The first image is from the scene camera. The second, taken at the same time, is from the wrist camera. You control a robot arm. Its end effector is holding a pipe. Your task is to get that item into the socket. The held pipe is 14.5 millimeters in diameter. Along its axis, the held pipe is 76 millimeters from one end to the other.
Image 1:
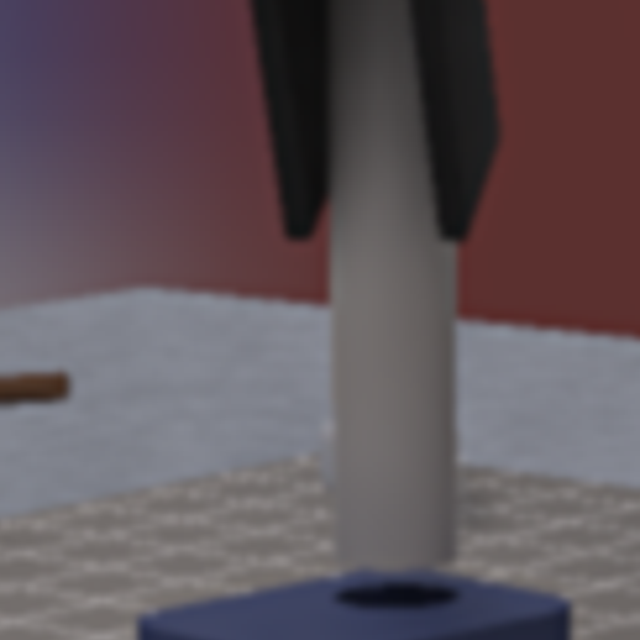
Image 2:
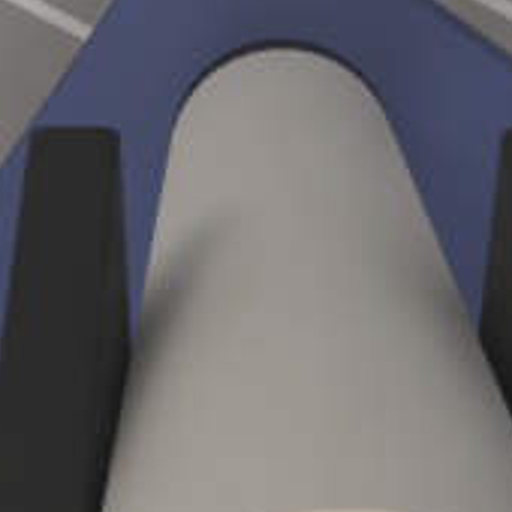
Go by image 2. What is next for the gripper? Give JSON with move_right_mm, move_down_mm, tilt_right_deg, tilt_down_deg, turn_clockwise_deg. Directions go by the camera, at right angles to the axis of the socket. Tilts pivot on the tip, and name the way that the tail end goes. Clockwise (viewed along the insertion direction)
{"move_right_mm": 0.0, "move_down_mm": 0.0, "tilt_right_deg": 0, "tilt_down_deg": 0, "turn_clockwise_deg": 0}
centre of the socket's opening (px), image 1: (397, 595)
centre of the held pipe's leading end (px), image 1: (396, 558)
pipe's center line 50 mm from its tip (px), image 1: (391, 129)
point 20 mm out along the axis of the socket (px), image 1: (395, 425)
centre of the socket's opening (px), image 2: (281, 147)
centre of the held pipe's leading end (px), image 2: (281, 161)
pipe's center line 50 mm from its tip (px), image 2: (309, 427)
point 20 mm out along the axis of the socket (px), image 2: (288, 218)
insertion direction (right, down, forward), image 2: [0.00, -0.25, 0.97]
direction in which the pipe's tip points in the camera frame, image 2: [0.00, -0.25, 0.97]
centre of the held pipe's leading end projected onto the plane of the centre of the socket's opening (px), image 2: (280, 147)
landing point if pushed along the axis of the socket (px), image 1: (396, 595)
